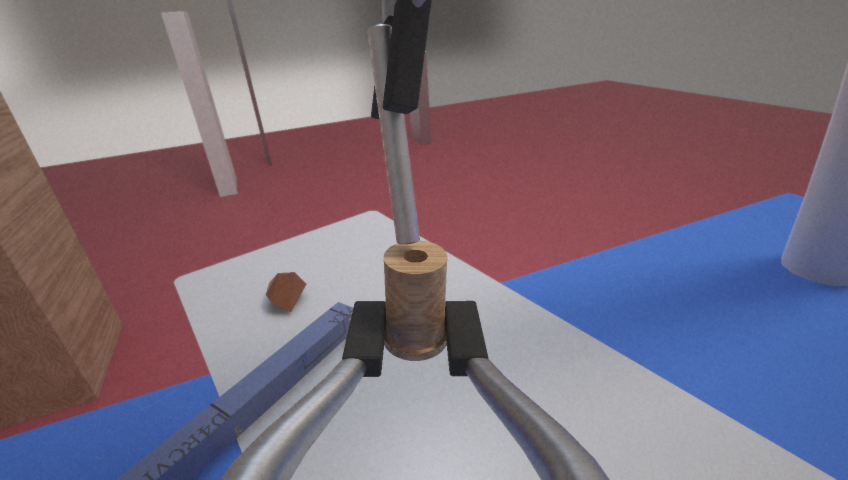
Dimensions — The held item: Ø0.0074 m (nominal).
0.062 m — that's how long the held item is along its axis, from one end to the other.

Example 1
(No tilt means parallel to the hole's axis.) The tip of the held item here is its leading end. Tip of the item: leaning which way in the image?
Right
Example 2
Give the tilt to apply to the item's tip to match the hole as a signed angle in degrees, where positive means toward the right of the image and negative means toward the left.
-7°
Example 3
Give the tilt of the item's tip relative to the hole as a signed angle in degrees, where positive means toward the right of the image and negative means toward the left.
+7°
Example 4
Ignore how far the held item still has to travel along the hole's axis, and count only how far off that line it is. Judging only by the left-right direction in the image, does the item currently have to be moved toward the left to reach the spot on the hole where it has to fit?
No
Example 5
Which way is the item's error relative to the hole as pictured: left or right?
Left
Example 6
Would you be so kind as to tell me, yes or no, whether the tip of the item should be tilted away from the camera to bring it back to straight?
Yes
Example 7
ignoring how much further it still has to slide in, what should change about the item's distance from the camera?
make it closer
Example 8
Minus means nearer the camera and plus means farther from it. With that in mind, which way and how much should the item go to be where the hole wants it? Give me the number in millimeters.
-3 mm
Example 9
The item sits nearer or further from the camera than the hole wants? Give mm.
Further, 3 mm.
